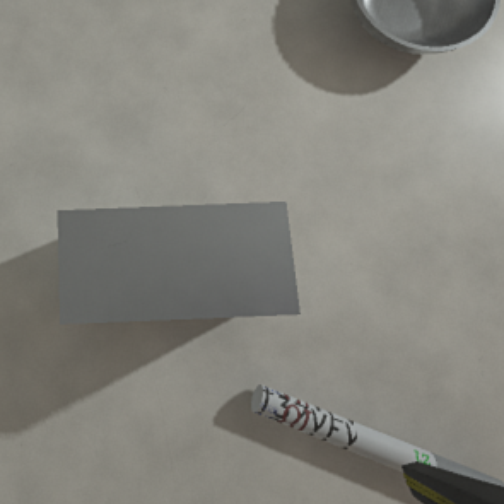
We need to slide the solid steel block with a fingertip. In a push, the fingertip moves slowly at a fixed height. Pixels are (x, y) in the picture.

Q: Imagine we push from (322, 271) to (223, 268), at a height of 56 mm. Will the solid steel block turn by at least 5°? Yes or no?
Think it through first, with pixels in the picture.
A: In the picture, it goes mostly left.
The center of mass is at (163, 268). Projected to the push's height, it's at (167, 265).
The push's line passes through the center of mass.
Pushing left, through the center of mass, slides it with almost no turn.
Answer: No
